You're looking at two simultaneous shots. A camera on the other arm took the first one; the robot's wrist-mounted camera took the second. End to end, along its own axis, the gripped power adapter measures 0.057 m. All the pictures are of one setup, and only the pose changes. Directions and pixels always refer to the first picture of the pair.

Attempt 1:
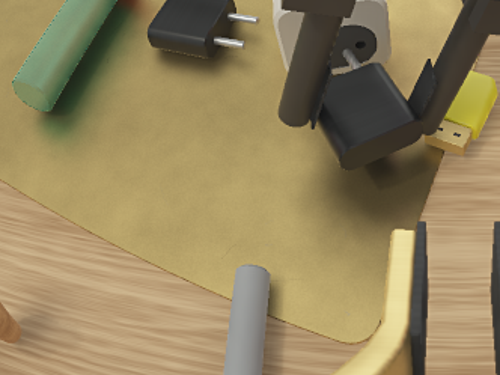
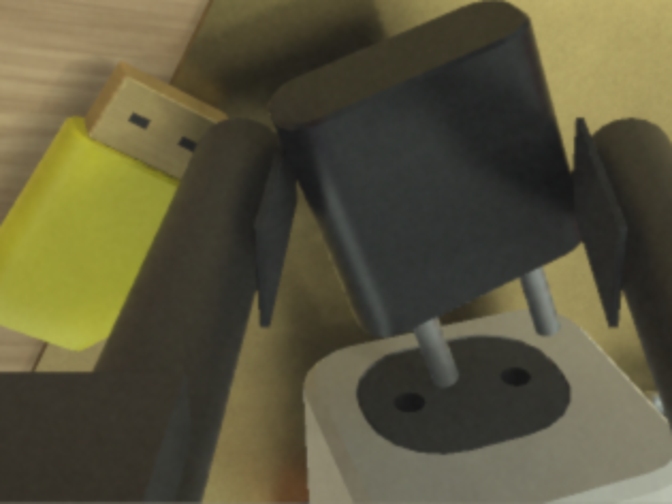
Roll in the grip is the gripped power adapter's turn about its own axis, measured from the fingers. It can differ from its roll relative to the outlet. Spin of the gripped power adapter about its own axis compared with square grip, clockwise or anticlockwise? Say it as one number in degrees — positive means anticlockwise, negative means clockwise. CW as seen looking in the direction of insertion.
20
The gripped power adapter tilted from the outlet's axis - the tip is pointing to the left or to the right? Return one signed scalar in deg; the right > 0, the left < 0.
-18
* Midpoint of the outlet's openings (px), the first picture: (340, 47)
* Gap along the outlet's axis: 4 mm

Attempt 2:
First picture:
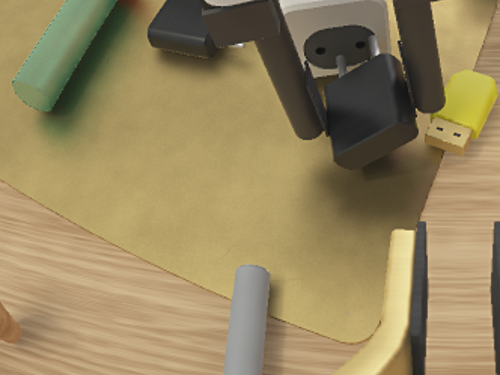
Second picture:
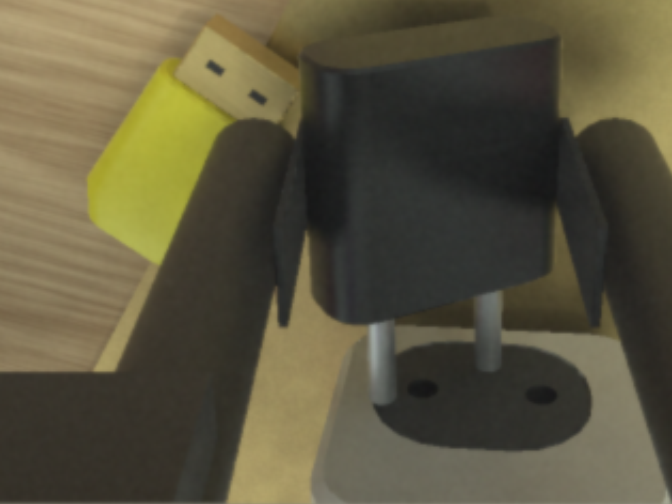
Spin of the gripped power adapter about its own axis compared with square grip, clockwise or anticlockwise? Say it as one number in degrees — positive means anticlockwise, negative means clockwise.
26
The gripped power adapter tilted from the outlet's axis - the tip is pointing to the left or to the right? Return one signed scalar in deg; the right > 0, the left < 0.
-1
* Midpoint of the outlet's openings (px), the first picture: (340, 47)
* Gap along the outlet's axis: 1 mm

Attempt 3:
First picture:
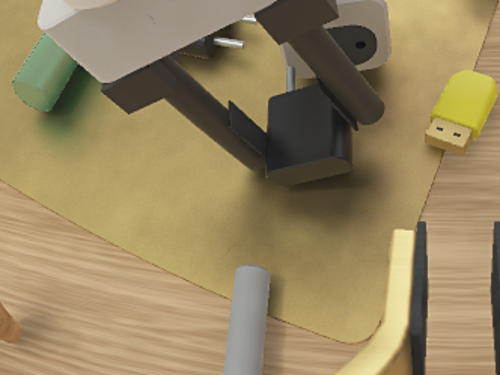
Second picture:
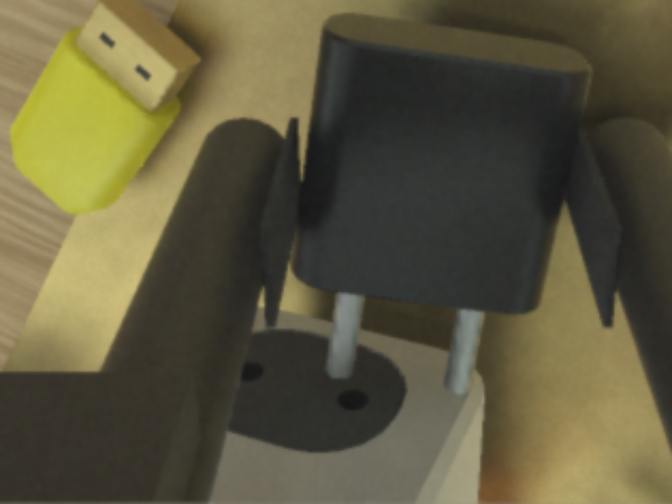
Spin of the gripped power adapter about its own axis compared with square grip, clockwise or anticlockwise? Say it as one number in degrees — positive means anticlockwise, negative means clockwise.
0
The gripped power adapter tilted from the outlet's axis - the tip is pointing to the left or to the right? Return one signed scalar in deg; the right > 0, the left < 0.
5
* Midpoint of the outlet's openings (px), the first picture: (340, 47)
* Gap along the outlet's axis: 4 mm

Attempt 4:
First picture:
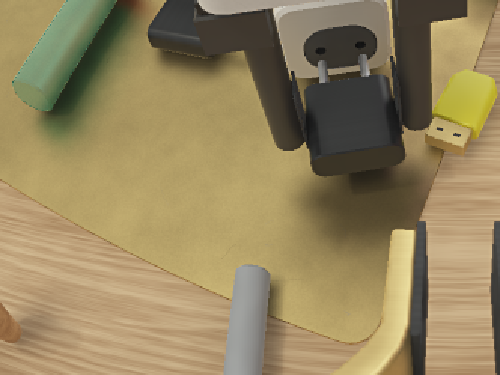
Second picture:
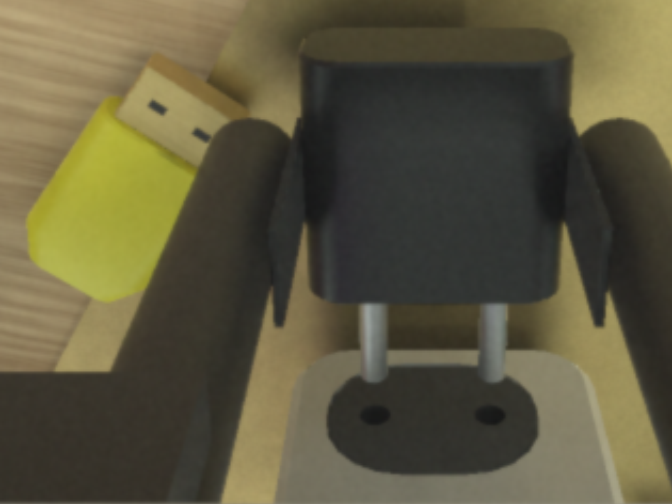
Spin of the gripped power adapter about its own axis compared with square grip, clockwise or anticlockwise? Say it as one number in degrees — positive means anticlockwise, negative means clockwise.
0
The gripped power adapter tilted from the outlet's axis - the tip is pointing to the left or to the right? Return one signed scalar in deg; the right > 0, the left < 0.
0
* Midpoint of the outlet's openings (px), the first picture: (340, 47)
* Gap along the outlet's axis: 8 mm
